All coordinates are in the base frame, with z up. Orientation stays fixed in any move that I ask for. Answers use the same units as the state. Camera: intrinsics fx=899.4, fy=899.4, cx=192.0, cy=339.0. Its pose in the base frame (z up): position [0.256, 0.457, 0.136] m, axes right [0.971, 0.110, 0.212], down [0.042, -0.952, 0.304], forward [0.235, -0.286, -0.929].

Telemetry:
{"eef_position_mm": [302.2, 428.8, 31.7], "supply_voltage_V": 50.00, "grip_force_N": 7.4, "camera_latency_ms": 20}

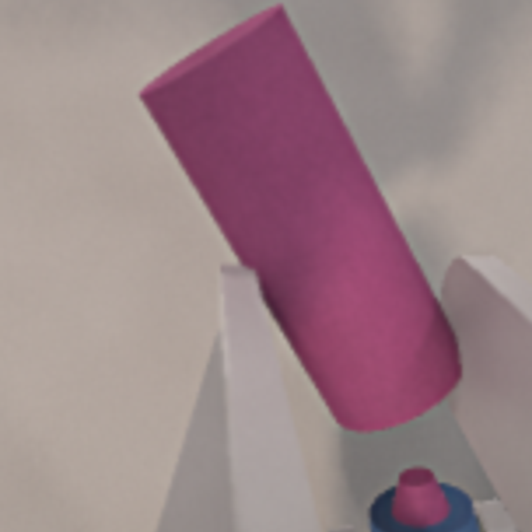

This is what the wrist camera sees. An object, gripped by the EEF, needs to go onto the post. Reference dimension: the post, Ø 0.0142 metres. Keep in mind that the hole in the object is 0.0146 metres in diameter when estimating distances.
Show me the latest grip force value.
7.4 N
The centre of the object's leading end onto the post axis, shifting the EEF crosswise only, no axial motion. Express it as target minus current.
[-1.3, -0.6, 5.2]
